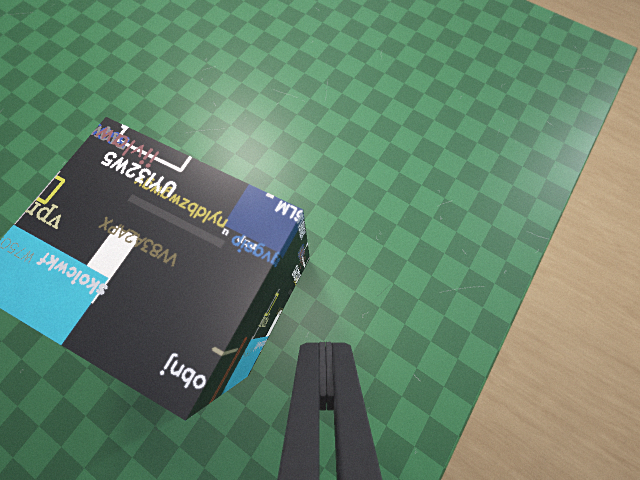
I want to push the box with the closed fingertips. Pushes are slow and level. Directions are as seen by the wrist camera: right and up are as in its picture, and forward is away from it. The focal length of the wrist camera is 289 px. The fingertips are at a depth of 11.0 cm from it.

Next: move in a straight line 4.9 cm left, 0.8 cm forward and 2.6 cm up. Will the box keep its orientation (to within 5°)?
Yes
